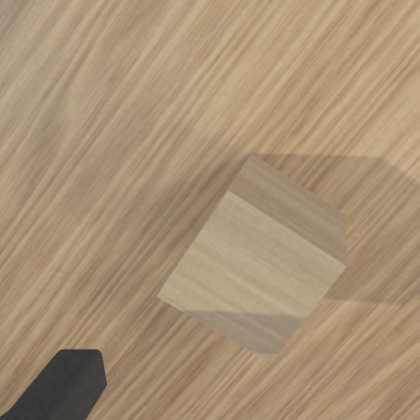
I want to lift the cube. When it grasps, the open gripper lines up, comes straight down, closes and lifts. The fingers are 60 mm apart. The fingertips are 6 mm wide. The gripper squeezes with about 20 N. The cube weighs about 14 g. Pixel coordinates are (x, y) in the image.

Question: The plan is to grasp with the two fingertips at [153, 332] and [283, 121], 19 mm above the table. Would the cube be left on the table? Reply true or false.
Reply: false
